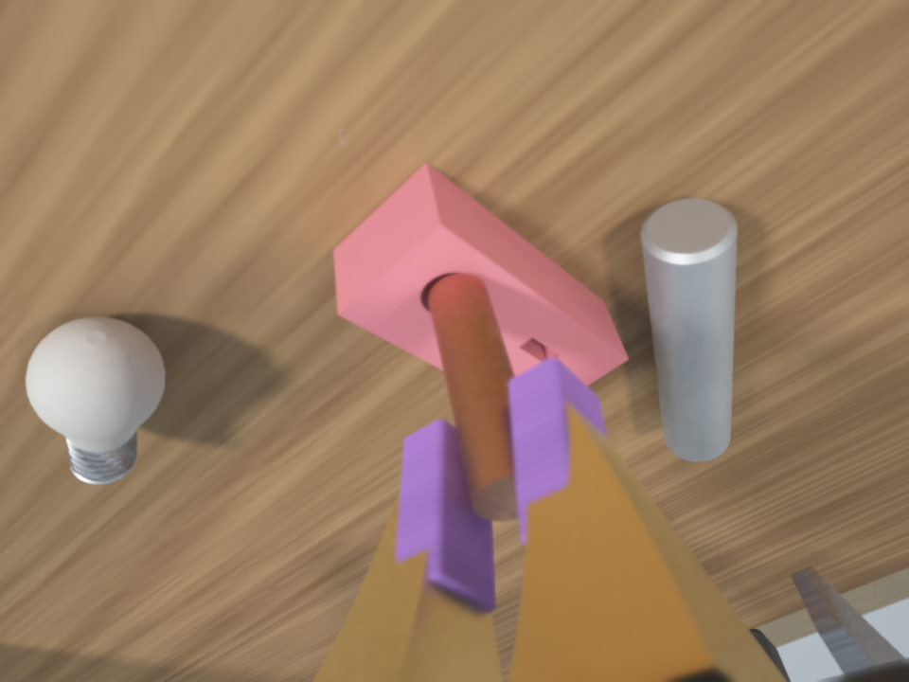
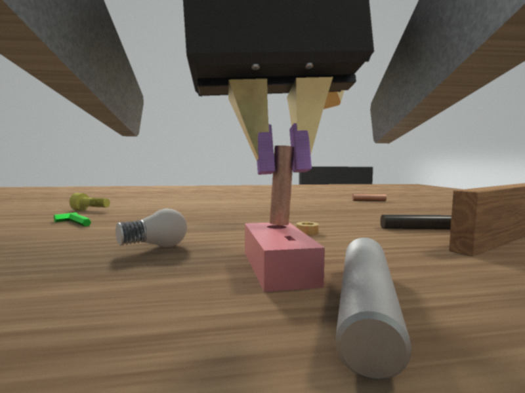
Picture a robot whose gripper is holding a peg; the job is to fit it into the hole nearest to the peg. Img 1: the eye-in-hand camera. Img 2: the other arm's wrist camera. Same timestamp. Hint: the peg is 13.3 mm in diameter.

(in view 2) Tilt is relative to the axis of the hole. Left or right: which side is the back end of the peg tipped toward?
Right
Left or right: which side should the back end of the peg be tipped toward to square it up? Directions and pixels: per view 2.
Left
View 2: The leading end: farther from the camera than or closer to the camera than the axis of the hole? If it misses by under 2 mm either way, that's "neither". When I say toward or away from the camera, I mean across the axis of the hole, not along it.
neither
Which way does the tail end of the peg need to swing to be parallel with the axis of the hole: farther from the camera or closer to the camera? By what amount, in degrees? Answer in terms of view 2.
4 degrees closer
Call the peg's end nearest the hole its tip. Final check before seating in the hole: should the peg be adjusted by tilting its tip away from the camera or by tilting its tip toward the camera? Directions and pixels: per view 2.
It should be adjusted by tilting its tip 4° away from the camera.
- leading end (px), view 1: (458, 297)
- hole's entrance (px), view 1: (450, 294)
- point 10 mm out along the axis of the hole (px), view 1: (457, 327)
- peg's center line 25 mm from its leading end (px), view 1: (479, 378)
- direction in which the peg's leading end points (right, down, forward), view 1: [-0.17, -0.67, 0.72]
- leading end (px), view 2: (279, 223)
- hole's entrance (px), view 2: (276, 226)
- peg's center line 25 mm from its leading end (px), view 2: (281, 187)
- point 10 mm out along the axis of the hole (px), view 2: (276, 212)
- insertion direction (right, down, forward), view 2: [-0.01, 0.99, 0.11]
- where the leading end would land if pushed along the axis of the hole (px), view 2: (279, 226)
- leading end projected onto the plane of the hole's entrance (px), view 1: (456, 291)
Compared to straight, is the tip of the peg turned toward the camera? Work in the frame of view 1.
No
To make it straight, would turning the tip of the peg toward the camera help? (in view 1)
Yes
